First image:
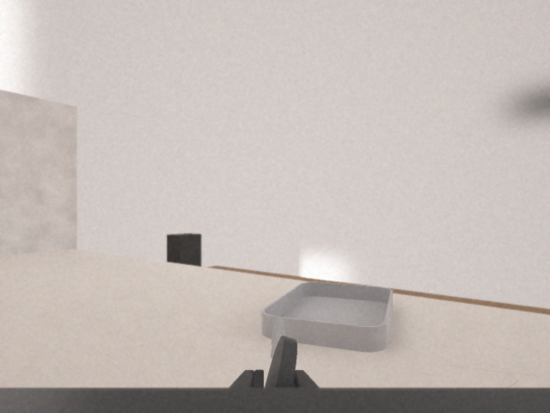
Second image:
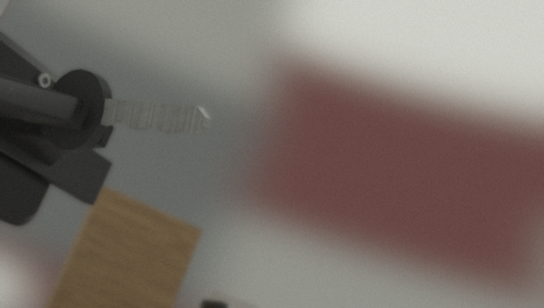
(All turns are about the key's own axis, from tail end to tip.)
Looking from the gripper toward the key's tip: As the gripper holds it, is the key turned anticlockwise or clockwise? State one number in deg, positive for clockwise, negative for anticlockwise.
16

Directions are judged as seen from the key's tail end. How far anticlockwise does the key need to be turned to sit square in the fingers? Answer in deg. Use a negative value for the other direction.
16
